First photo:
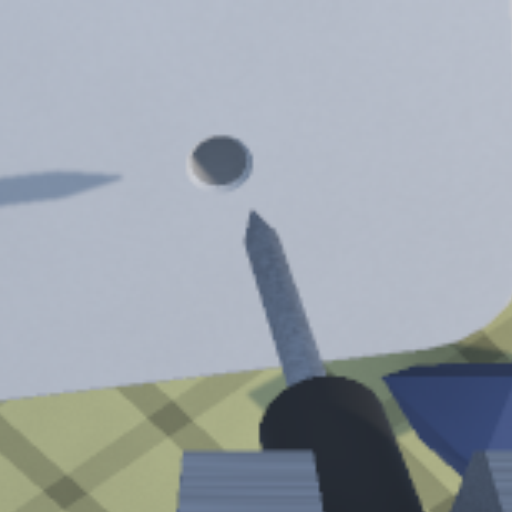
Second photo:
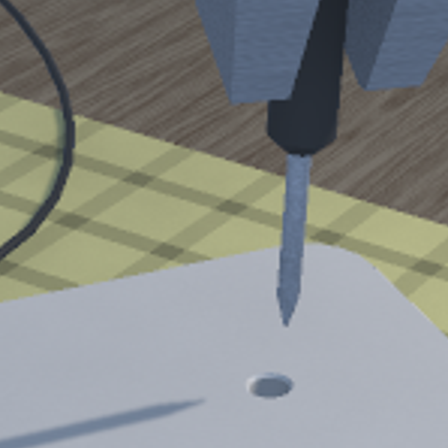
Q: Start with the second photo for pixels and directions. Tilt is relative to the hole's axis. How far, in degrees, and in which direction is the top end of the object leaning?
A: 3° to the right
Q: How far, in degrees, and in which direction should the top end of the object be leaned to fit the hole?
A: 3° to the left
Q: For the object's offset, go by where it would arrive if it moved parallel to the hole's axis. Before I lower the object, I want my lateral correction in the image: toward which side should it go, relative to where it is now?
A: The left.
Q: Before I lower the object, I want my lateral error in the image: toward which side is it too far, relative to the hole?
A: The right.
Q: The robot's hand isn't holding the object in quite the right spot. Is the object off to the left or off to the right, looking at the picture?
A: It's off to the right.
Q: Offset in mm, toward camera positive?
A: -1 mm
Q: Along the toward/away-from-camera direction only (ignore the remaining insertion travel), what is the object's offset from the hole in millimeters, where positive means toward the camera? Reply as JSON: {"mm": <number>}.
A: {"mm": -1}
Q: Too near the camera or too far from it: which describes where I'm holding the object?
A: Too far from it.
